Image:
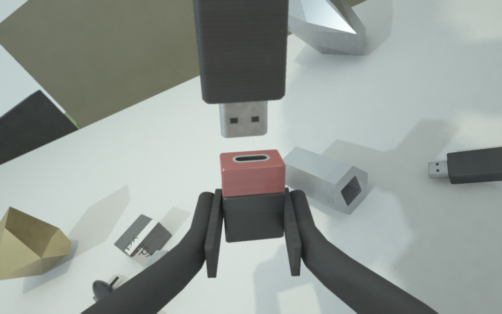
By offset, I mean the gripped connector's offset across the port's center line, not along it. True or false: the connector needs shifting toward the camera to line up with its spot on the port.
False
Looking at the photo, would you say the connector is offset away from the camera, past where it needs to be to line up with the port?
No
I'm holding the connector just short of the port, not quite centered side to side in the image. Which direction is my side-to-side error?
Leftward.
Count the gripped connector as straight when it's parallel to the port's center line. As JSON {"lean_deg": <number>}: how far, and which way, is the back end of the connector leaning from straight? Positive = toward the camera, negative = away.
{"lean_deg": 6}
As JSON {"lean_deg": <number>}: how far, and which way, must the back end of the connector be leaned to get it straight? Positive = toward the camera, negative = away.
{"lean_deg": -6}
